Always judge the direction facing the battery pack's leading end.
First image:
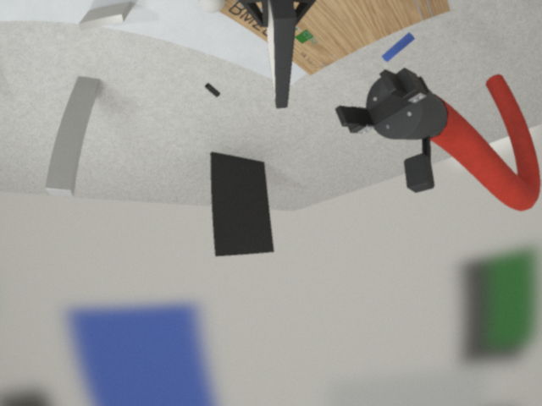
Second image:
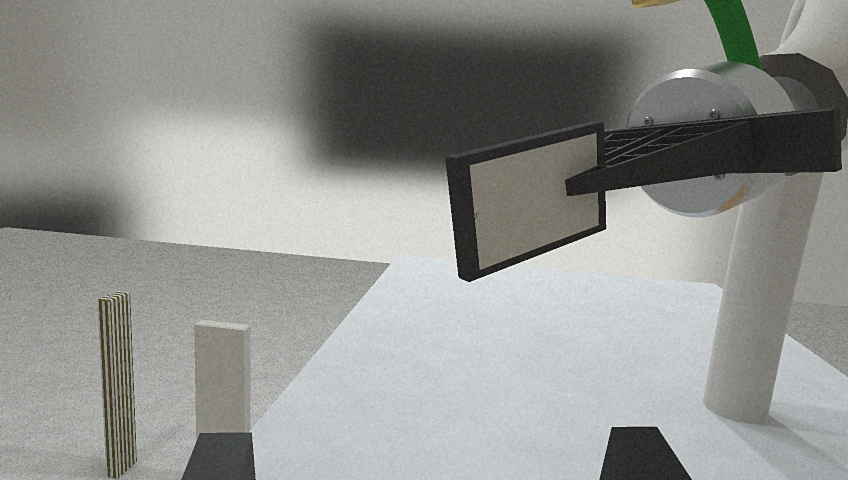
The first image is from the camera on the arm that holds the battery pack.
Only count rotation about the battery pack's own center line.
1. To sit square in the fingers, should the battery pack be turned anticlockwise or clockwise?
anticlockwise
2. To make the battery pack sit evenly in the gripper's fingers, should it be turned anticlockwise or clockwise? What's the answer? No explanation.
anticlockwise
